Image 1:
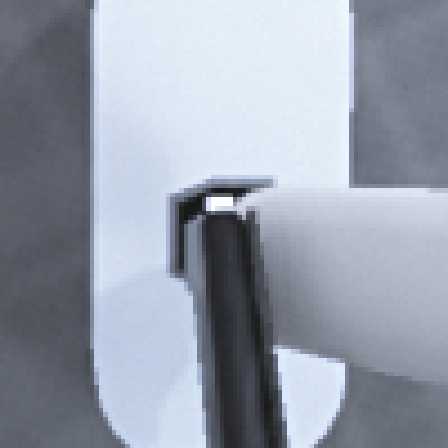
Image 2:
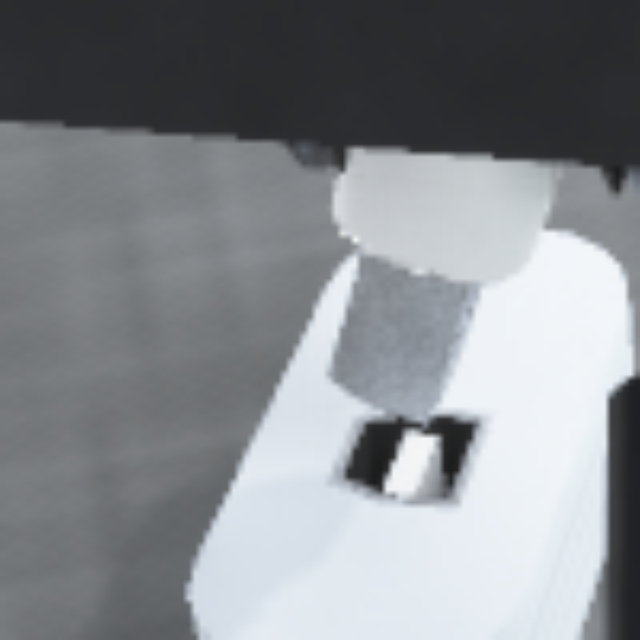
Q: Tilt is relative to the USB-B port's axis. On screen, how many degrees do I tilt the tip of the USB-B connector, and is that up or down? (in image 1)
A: 6.8°, up
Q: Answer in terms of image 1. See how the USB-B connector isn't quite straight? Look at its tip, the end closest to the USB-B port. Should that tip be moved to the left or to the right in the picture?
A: Right
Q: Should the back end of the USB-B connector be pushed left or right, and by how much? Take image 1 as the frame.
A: Left, 17.8°
